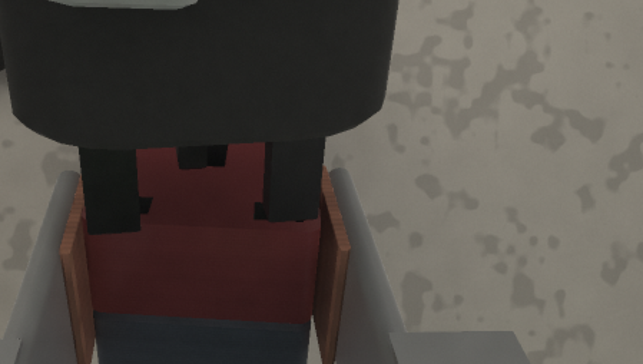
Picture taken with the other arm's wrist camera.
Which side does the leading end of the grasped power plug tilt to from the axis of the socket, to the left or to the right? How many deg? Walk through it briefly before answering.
Leading end at (195, 183)
20 mm back along its center line: (194, 41)
If it were straight, that would be at (194, 41)
The difference has a component of 0.0 px to the left
At about 8.18 px/mm, that's 0.0 / 8.18 = 0.0 mm
Its back end leans asin(0.0 / 20) = 0° that way
Final answer: 0°
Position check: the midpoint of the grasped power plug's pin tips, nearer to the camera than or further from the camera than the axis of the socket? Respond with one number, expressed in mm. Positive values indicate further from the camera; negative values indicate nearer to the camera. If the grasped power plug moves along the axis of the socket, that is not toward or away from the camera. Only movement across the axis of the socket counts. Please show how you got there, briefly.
Leading end at (195, 183), socket at (208, 176)
Gap along the axis ≈ 5.4 mm
Pushed straight in, it lands at (196, 216)
Its miss has a component of 39.8 px nearer to the camera
Scale that way ≈ 3.46 px/mm
Offset = 39.8 / 3.46 = 11.5 mm
Final answer: -11.5
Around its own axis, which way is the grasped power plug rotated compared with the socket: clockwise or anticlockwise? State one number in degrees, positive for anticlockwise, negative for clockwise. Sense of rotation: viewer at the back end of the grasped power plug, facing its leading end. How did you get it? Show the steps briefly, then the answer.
Across its leading end, its midline runs from (91, 189) to (296, 177)
Matched to the socket, that would run from (94, 178) to (299, 187)
So it's rolled about 12° anticlockwise
Final answer: 12
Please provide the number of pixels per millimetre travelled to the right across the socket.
6.4
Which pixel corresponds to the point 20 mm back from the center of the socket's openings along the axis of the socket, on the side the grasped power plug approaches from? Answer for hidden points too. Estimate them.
(208, 52)
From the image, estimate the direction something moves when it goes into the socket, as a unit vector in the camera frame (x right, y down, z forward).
[-0.01, 0.86, 0.50]
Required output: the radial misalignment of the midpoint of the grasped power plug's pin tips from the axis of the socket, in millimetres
11.7 mm
